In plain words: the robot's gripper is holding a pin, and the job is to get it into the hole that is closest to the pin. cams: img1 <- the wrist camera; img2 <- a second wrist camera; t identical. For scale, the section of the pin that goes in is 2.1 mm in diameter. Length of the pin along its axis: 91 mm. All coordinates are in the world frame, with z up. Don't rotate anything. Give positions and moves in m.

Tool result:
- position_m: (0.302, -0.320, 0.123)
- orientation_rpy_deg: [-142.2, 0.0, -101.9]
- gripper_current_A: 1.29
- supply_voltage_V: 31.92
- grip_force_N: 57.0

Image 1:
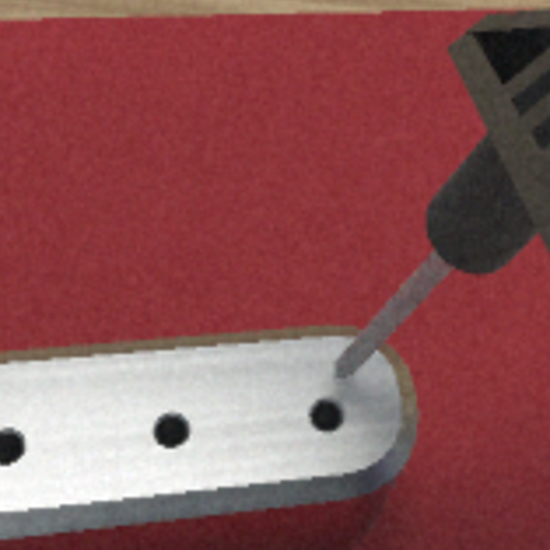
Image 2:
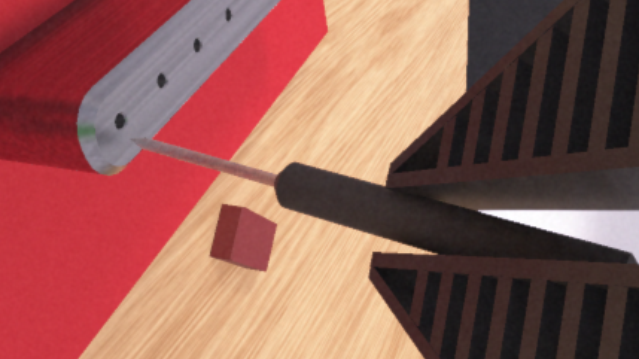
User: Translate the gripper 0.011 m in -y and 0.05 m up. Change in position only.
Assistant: (0.000, -0.011, 0.050)
